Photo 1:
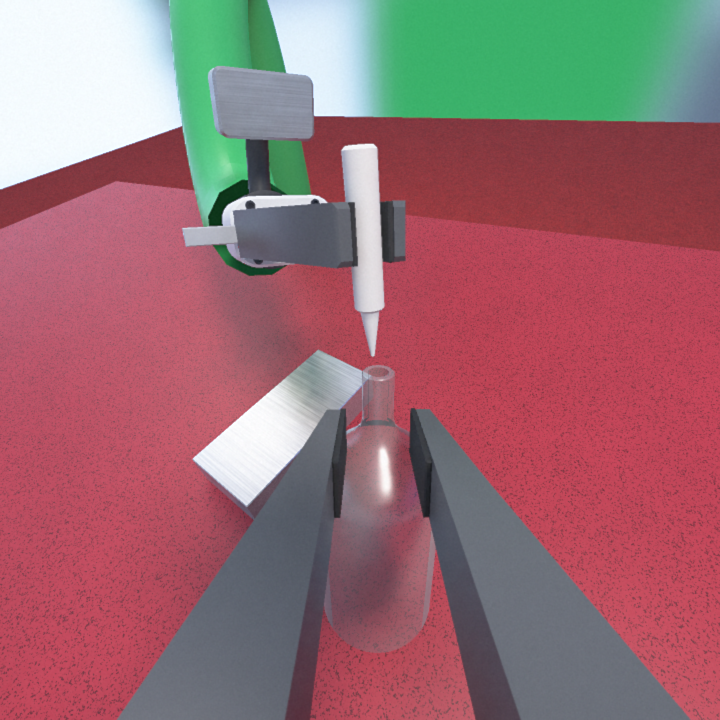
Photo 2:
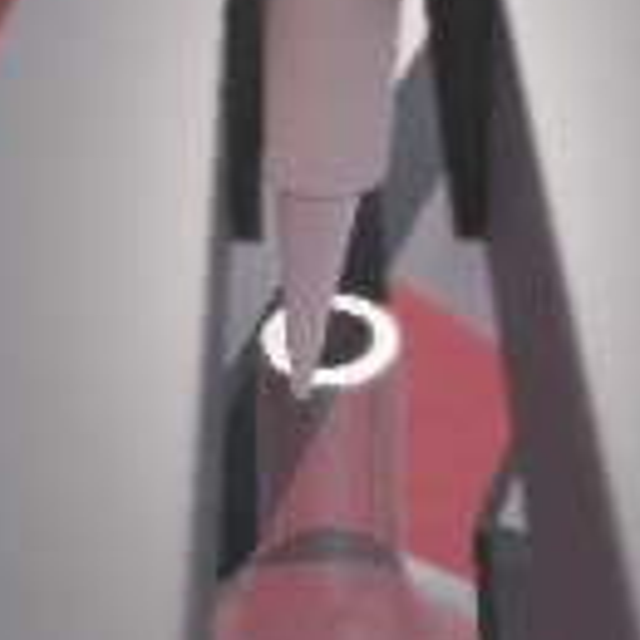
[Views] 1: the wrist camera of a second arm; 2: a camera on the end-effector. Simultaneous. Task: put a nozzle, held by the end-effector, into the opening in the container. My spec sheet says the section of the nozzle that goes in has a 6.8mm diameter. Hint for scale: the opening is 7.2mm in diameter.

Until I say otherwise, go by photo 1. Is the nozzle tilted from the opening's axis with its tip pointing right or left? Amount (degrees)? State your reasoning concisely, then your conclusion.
Tip at (372, 355)
50 mm back along its center line: (363, 209)
If it were straight, that would be at (372, 208)
The difference has a component of 9.6 px left
At about 3.28 px/mm, that's 9.6 / 3.28 = 2.9 mm
Its rear end leans asin(2.9 / 50) = 3° that way, so its tip points right
Final answer: right, 3°
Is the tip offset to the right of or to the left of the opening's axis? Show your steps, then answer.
Tip at (372, 355), opening at (378, 372)
Gap along the axis ≈ 2.1 mm
Pushed straight in, it lands at (372, 360)
Its miss has a component of 5.7 px left
Scale that way ≈ 2.8 px/mm
Offset = 5.7 / 2.8 = 2.0 mm
Final answer: left
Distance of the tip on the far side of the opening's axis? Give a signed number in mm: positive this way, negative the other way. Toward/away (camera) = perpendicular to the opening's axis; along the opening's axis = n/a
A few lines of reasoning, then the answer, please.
Photo 1: tip at (372, 355), opening at (378, 372)
Photo 2: tip at (300, 393), opening at (330, 337)
Let g be the gap along the axis, d the offset away from photo 1's camera, and s the offset to the right in photo 1
s ≈ -2.0 mm
In photo 1 it looks 6.0 mm out along the axis: 0.89 g + 0.46 d = 6.0
In photo 2 it looks -3.7 mm out along the axis: 0.8 g - 0.53 d + 0.26 s = -3.7
Solving: g = 2.0 mm, d = 9.1 mm
Final answer: 9.1
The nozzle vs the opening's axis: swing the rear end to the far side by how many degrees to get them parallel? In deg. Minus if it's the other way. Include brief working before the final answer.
If it were straight, the nozzle would be seen about 65° from end-on
It's seen about 62° from end-on
Its rear end leans 65 - 62 = 3° to the near side, so its tip points to the far side
Final answer: 3
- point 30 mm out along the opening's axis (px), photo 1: (379, 286)
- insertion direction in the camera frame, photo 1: [0.01, 0.90, 0.43]
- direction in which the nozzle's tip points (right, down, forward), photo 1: [0.07, 0.88, 0.47]
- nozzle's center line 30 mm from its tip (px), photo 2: (330, 14)
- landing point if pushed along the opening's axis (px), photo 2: (300, 418)
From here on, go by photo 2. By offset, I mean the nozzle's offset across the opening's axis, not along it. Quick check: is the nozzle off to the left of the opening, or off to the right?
It's off to the left.
